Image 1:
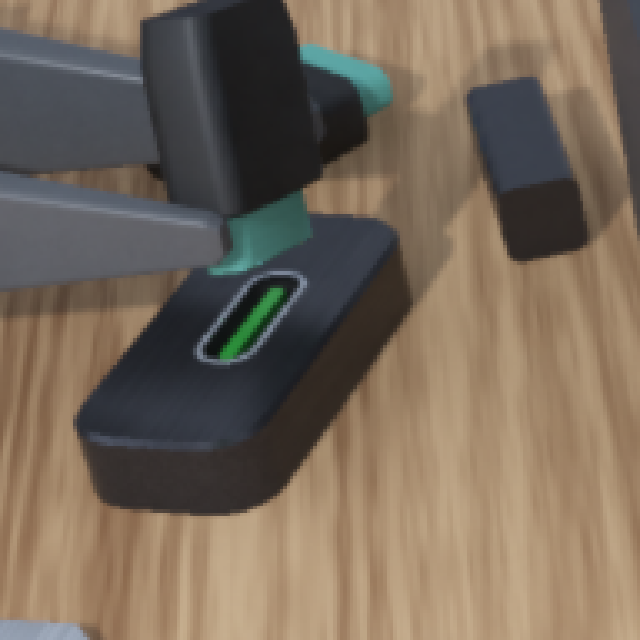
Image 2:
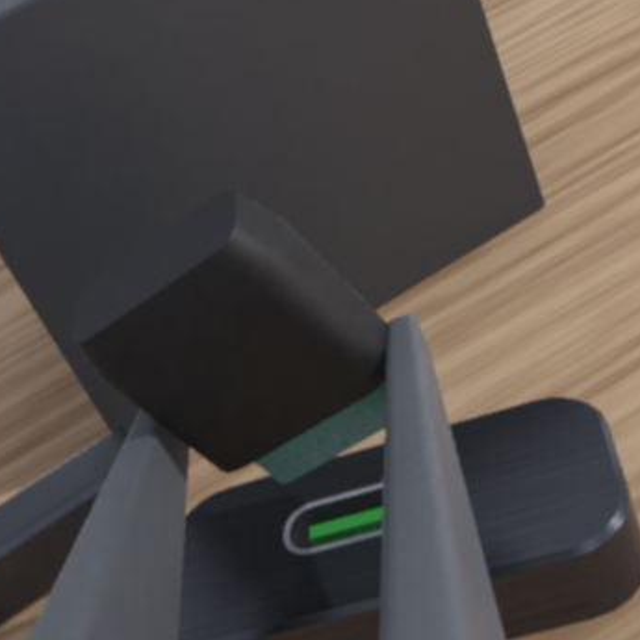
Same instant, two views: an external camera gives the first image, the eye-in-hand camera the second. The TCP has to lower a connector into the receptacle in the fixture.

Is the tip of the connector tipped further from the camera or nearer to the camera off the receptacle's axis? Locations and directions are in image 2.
further
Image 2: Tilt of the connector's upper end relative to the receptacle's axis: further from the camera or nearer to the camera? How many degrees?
2° nearer
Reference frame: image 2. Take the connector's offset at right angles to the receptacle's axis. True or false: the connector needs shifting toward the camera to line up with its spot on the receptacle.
True
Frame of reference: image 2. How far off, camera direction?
3.7 mm too far from the camera.
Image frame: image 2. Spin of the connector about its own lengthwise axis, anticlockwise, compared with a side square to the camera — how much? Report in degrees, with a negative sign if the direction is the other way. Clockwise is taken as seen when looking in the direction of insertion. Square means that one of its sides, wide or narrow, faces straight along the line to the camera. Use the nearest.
-30
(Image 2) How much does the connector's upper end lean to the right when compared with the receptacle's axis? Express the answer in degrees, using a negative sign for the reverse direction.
-18
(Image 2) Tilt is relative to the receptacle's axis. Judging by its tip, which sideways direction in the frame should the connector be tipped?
Left
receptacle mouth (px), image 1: (251, 316)
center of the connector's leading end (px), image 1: (261, 254)
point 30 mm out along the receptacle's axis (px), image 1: (202, 121)
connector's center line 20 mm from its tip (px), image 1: (231, 107)
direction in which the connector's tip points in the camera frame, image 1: [0.14, 0.94, 0.31]
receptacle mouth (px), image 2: (371, 511)
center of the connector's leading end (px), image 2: (342, 431)
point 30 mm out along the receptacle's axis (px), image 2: (279, 325)
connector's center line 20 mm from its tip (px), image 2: (235, 338)
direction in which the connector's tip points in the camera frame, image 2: [0.61, 0.58, 0.54]
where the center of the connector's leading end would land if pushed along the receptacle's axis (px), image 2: (370, 489)
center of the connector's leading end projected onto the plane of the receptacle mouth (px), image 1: (277, 318)
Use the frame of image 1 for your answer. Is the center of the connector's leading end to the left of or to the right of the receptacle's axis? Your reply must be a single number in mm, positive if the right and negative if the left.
3.3
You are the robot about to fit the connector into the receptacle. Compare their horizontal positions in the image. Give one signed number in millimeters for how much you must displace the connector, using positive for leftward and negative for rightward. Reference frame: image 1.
+3.3 mm
